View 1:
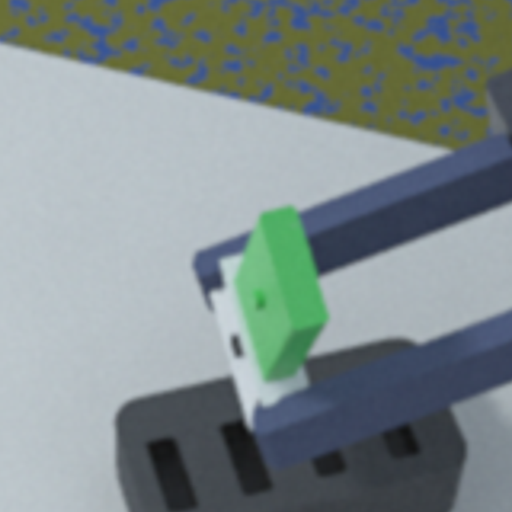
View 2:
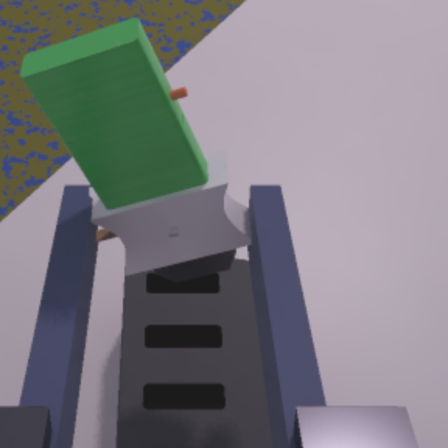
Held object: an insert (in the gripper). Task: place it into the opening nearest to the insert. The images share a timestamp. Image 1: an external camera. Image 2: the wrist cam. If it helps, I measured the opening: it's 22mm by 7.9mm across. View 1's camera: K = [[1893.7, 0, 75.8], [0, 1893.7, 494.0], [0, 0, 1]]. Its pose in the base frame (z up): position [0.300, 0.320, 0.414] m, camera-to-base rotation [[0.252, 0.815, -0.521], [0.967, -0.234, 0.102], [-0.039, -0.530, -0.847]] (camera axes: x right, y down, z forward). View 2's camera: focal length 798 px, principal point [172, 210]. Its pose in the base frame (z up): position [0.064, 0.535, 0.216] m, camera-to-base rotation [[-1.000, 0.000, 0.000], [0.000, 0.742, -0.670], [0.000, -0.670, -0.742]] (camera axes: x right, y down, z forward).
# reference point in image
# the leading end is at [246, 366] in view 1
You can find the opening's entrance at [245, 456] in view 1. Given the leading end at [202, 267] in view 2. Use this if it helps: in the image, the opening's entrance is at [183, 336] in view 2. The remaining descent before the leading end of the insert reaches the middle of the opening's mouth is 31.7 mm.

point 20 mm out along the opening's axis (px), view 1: [249, 410]
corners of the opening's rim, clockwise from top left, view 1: [217, 424], [247, 417], [275, 489], [243, 497]
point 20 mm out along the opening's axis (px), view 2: [184, 294]
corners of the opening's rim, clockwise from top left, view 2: [144, 324], [221, 324], [222, 348], [144, 348]
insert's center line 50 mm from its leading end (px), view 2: [124, 128]
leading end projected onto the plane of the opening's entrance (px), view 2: [199, 337]
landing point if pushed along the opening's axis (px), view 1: [241, 441]
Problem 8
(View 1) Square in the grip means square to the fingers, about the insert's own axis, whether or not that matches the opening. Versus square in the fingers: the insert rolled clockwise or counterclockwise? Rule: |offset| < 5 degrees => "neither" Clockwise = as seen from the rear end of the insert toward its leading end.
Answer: neither
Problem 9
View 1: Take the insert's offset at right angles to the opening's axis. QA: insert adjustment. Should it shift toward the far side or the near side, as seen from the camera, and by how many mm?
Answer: Near side, 4 mm
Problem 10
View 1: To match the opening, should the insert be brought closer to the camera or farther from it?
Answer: Closer
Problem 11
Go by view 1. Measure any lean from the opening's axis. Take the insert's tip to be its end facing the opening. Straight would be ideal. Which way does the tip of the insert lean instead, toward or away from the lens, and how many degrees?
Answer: Away from the lens, 20°
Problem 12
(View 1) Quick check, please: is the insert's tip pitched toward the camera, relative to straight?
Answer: No
